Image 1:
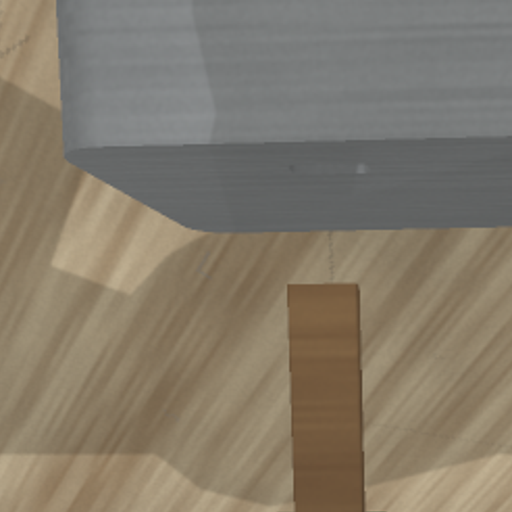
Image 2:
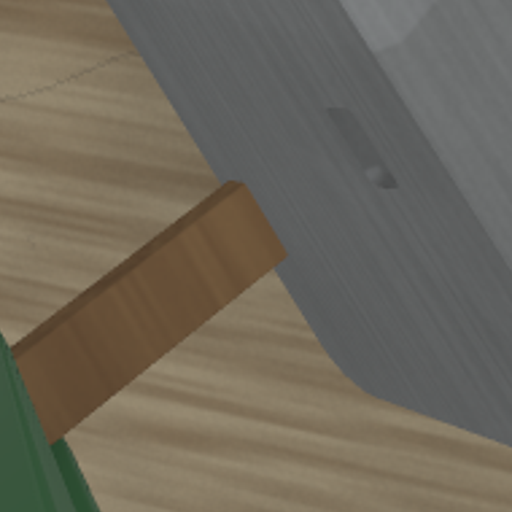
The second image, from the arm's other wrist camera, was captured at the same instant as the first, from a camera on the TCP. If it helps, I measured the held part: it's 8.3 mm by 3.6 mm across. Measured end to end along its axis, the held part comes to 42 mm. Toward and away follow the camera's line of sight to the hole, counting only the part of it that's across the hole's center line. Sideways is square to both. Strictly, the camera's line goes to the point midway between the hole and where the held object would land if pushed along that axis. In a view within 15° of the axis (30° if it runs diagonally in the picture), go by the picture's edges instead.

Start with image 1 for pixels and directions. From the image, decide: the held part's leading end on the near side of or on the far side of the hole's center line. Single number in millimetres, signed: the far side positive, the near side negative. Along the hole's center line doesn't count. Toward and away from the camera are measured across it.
0
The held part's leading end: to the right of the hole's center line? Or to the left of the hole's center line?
left
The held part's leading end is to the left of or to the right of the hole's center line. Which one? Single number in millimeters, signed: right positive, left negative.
-1
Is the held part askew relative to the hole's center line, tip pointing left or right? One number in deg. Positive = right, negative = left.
0.0
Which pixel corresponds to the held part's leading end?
(323, 285)
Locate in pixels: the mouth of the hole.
(329, 169)
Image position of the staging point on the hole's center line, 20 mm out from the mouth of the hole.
(334, 340)
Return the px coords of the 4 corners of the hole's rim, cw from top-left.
(285, 165), (366, 163), (372, 173), (294, 174)
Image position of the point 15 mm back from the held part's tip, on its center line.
(327, 412)
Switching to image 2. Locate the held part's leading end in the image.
(258, 218)
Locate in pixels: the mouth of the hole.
(361, 147)
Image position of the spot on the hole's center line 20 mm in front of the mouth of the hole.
(211, 266)
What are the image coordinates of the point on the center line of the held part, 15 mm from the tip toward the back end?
(138, 311)
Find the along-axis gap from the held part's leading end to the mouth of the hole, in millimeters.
14
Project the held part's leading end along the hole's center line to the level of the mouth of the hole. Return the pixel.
(359, 139)
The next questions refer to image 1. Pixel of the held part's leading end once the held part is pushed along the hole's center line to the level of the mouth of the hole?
(320, 168)
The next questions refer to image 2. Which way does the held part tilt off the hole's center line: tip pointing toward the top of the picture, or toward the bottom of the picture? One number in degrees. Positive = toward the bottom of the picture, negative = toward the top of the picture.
0.0
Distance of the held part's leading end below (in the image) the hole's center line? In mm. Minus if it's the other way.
-1
